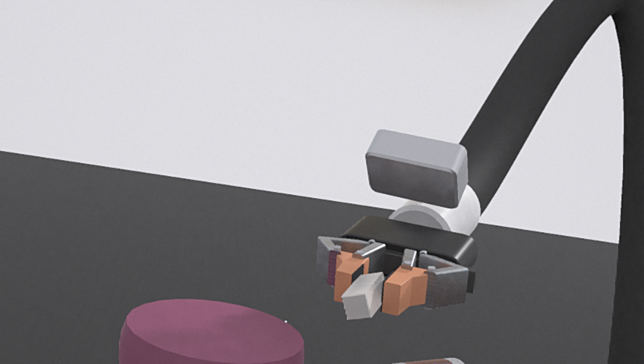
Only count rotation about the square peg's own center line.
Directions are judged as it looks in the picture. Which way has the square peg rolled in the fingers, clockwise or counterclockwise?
Counterclockwise
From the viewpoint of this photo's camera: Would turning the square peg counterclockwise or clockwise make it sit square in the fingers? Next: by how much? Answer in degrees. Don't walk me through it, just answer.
Clockwise, 19°
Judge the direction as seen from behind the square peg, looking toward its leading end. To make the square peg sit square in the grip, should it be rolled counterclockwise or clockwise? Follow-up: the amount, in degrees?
Counterclockwise, 19°
